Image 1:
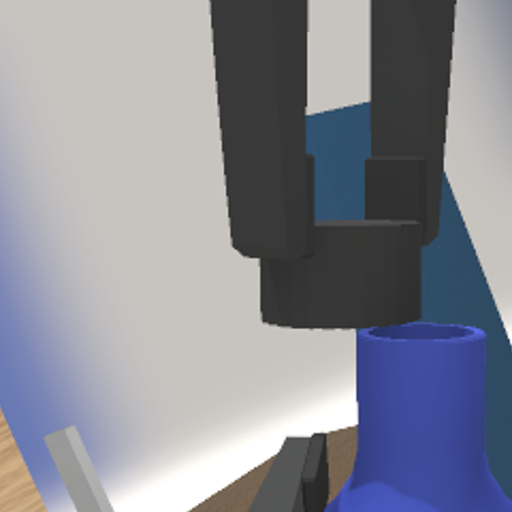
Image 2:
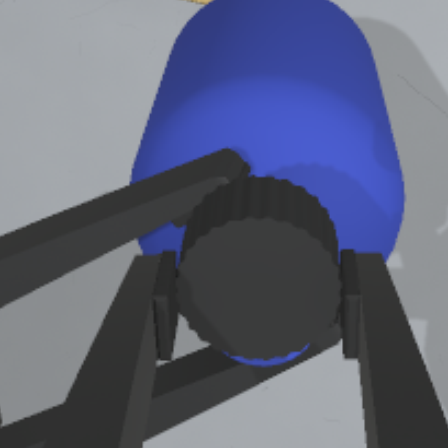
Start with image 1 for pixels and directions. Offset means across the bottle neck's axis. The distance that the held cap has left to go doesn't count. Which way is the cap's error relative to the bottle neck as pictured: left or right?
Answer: Left
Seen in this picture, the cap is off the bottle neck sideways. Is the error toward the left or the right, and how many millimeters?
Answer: Toward the left, 11.5 mm
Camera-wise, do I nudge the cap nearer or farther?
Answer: nearer
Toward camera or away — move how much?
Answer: 8.7 mm toward the camera.
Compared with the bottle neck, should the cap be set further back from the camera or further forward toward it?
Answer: Further forward
